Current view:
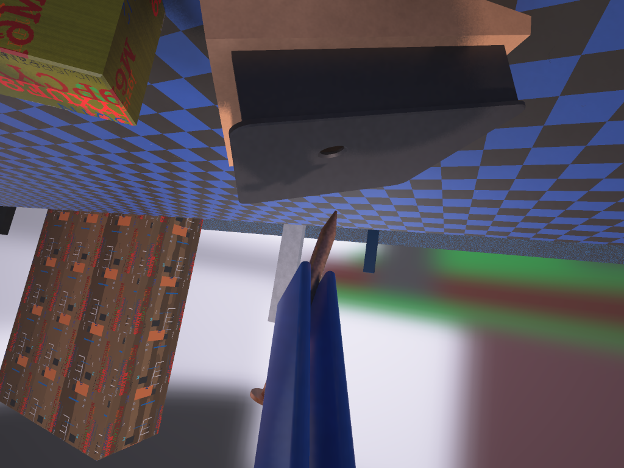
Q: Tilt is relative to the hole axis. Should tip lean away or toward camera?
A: toward

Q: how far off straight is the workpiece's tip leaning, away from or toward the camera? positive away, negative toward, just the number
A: +13°

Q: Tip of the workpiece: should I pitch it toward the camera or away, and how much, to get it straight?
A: Toward, 13°

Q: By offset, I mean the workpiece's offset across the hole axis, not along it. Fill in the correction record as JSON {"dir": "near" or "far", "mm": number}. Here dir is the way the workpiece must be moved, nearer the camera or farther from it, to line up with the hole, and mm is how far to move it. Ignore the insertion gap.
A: {"dir": "near", "mm": 2.6}

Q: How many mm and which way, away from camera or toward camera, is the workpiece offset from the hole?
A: 2.6 mm away from the camera.

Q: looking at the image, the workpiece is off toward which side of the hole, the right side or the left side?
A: the left side

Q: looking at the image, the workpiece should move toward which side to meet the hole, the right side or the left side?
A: the right side

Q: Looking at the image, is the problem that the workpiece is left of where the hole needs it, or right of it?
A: It's left of it.

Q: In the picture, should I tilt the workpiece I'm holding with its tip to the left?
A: Yes

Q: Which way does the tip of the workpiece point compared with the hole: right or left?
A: Right
